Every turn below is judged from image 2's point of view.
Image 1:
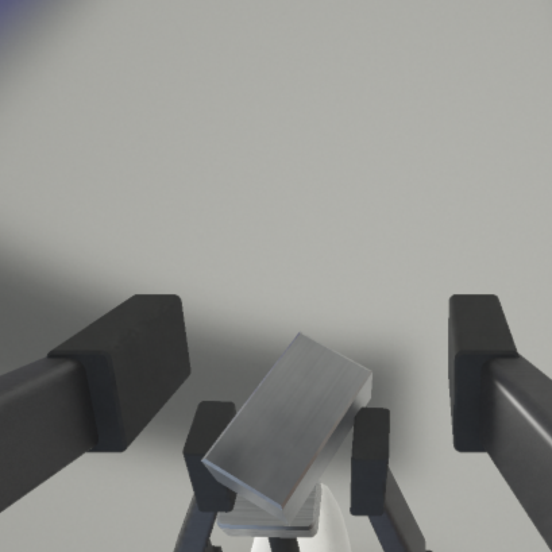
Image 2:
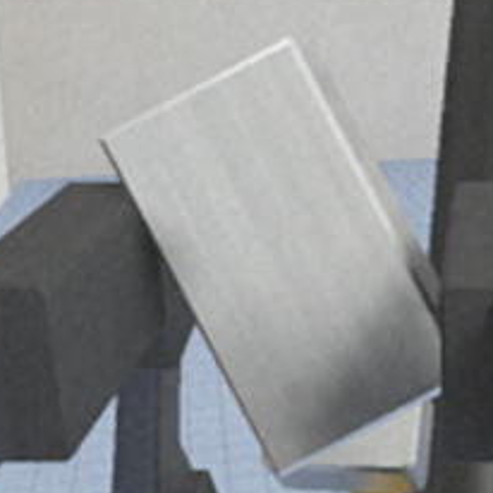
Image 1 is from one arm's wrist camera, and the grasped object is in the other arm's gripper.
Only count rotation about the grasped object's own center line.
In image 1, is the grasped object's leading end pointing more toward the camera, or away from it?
Toward

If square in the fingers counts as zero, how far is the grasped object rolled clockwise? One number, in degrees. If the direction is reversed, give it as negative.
-28

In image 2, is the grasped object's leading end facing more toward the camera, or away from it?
Away
